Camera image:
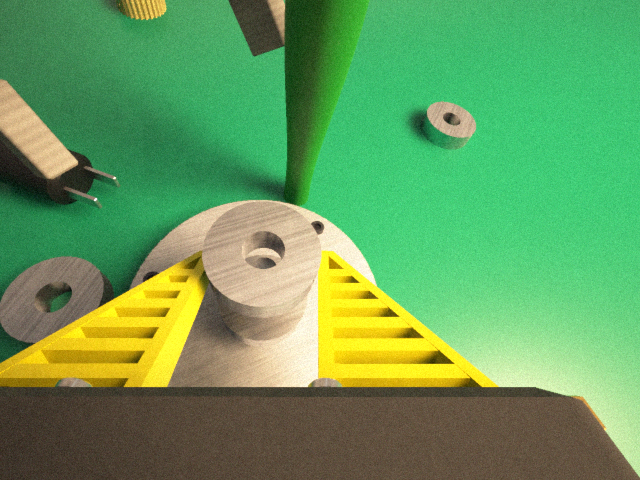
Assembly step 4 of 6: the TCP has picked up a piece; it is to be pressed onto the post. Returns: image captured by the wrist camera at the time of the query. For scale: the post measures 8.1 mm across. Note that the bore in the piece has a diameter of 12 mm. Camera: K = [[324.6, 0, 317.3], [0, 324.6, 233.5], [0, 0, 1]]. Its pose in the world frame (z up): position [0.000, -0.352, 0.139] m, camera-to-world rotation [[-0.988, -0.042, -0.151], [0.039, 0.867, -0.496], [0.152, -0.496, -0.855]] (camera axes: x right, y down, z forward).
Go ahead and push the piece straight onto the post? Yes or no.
Yes. It's lined up and straight, so slide it straight on.
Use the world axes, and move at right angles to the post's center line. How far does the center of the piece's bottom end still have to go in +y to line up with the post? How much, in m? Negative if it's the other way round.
+0.001
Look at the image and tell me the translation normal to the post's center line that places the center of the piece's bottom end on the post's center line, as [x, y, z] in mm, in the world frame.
[-0.3, 1.3, 0.0]
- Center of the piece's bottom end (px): (263, 265)
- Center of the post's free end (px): (264, 269)
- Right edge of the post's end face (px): (277, 269)
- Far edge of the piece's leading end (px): (264, 220)
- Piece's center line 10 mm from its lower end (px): (263, 250)
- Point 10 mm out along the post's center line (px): (264, 254)
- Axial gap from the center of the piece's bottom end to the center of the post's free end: 0.000 m
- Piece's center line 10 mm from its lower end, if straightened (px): (263, 250)
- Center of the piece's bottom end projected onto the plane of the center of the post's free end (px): (263, 265)
